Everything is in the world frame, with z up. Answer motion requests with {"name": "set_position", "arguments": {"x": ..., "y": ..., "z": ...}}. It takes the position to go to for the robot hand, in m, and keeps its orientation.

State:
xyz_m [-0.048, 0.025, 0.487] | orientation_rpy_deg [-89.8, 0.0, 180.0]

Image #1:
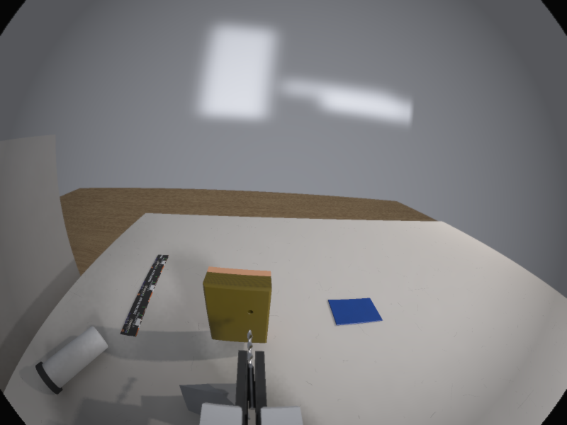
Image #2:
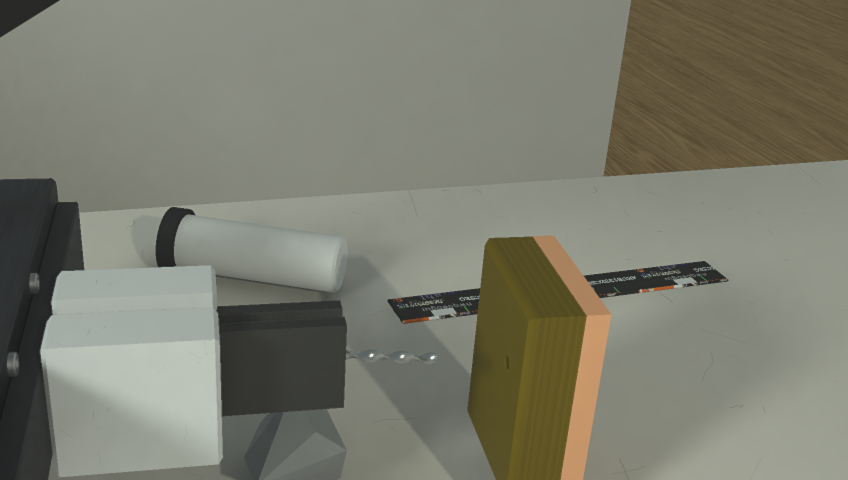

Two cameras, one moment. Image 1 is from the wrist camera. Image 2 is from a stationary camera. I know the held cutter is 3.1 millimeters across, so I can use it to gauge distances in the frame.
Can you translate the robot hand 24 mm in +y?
{"name": "set_position", "arguments": {"x": -0.048, "y": 0.049, "z": 0.487}}
